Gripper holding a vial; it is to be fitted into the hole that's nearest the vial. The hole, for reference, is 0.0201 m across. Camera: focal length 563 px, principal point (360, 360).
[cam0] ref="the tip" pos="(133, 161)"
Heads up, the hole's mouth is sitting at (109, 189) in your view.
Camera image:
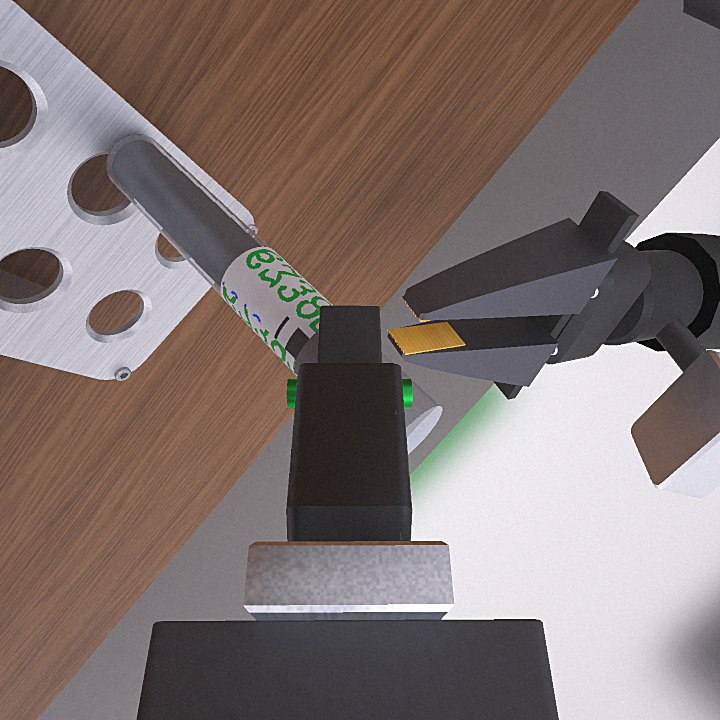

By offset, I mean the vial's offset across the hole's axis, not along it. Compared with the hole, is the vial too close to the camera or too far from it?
Too close
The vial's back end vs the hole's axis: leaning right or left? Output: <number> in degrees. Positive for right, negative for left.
1
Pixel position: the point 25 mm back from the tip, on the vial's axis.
(180, 207)
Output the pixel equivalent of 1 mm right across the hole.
3.5
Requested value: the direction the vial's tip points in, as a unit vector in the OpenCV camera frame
[-0.66, -0.64, 0.40]
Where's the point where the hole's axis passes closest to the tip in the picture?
(113, 193)
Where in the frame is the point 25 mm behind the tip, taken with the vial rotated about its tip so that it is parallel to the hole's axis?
(179, 208)
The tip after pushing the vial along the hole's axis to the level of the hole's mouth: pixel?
(130, 157)
